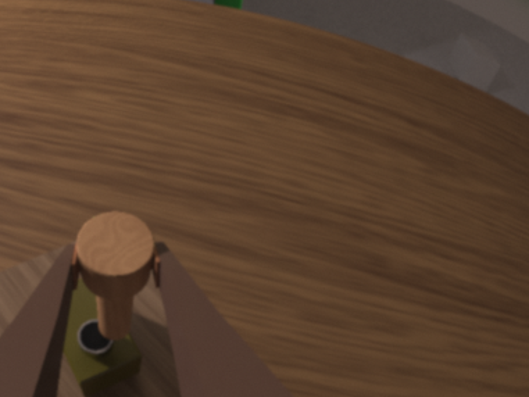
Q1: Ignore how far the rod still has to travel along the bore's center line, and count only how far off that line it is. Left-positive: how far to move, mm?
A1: 10.7 mm
